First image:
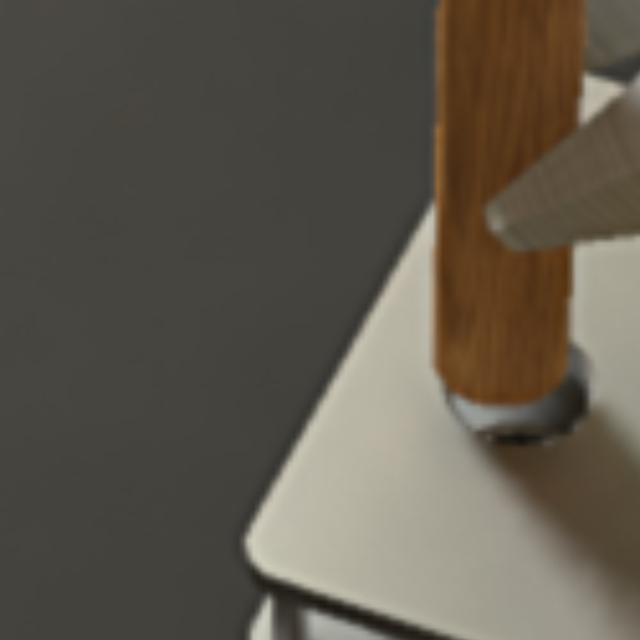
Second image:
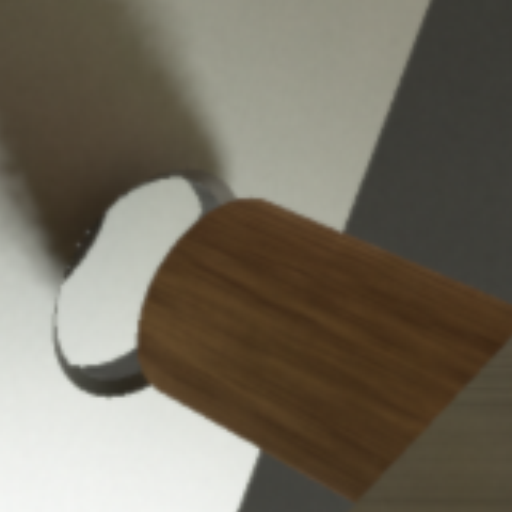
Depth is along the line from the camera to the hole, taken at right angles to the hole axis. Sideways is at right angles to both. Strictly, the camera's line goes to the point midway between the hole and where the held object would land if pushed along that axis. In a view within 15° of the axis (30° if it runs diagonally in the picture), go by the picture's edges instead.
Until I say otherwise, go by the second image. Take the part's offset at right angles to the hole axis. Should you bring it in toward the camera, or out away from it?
In toward the camera

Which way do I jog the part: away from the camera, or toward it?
toward

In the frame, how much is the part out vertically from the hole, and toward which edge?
1 mm, toward the top edge

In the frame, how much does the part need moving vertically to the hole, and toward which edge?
1 mm, toward the bottom edge
